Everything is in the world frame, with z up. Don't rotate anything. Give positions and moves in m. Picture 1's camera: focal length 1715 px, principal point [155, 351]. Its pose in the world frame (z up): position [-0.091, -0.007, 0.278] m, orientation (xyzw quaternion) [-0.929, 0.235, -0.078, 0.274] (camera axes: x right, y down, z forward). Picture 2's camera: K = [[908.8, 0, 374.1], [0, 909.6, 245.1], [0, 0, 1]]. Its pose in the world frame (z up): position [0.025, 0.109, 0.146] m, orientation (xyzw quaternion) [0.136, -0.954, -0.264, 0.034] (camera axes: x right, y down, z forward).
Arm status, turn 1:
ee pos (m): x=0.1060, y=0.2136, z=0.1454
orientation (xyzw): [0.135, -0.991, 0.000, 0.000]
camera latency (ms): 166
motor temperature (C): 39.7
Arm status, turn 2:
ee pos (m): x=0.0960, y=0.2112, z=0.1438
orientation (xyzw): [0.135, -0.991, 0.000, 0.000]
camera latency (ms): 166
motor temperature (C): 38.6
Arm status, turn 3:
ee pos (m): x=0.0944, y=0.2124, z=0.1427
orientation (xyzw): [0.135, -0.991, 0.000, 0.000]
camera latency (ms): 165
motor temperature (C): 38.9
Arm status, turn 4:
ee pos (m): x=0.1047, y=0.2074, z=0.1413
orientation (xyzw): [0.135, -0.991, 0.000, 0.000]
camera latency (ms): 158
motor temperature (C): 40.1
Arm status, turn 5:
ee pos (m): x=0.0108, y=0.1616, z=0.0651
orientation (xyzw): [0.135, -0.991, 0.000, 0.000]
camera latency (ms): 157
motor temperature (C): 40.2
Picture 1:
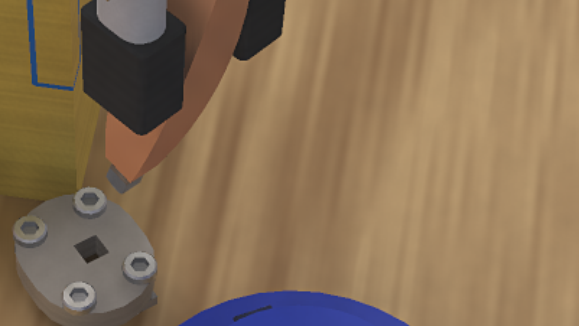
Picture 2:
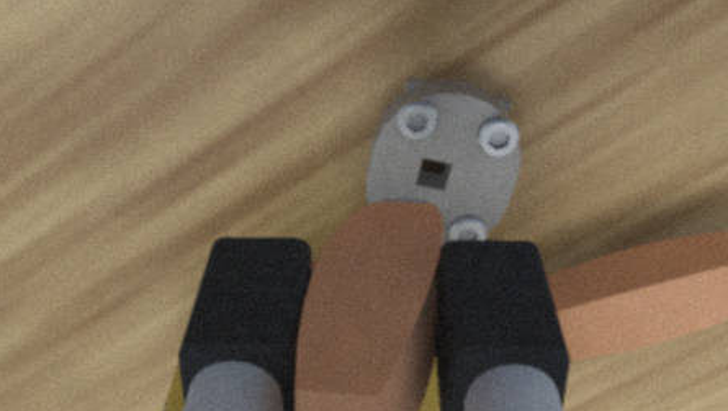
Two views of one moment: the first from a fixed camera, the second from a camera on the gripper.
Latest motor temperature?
40.2 C
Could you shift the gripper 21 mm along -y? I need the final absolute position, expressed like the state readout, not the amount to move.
x=0.0108, y=0.1406, z=0.0651
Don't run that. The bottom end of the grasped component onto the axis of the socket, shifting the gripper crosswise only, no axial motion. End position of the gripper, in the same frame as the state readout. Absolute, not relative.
x=0.0058, y=0.1641, z=0.0651
